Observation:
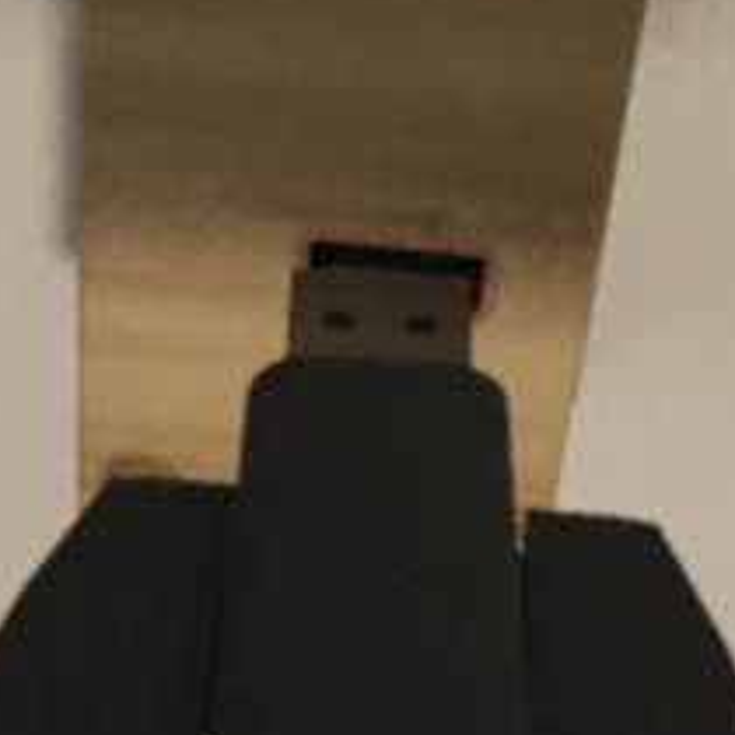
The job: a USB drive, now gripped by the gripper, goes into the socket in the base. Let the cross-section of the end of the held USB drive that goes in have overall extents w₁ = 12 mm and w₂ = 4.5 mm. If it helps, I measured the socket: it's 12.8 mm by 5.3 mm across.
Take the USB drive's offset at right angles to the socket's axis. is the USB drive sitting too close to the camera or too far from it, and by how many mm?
too close to the camera, 4.3 mm

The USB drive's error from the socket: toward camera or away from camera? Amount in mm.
Toward camera, 4.3 mm.

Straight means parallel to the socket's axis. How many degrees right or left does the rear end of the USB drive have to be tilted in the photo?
2° left.

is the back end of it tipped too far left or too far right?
right

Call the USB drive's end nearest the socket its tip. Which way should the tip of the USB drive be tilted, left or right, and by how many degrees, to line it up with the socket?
Right, 2 degrees

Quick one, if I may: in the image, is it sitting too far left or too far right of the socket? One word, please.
left

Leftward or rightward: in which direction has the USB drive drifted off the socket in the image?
Leftward
